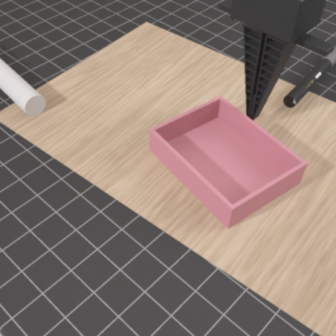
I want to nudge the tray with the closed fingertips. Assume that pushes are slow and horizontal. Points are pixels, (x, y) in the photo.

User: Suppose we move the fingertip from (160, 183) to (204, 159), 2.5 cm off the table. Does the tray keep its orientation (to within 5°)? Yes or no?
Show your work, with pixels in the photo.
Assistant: In the photo, it goes mostly right.
The center of mass is at (223, 159). Projected to the push's height, it's at (225, 148).
The push's line passes through the center of mass.
Pushing right, through the center of mass, slides it with almost no turn.
Answer: Yes
